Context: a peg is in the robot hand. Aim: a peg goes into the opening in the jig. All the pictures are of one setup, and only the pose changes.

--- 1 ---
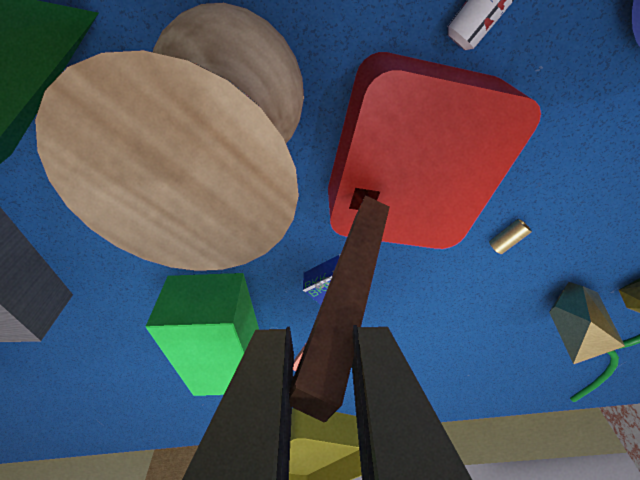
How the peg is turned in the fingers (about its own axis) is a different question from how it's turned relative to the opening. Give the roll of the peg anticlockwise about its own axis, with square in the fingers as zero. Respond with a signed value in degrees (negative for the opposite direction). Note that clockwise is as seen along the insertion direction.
-19
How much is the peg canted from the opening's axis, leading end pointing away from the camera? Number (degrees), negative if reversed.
9
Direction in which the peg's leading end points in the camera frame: [0.29, -0.59, 0.76]

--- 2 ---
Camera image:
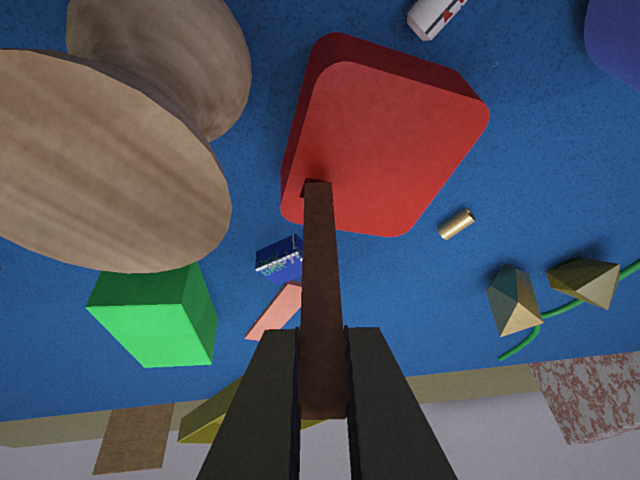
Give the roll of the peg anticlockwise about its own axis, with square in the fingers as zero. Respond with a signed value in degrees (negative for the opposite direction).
0
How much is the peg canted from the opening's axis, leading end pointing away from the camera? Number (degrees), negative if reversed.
6
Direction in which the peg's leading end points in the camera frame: [-0.01, -0.69, 0.72]
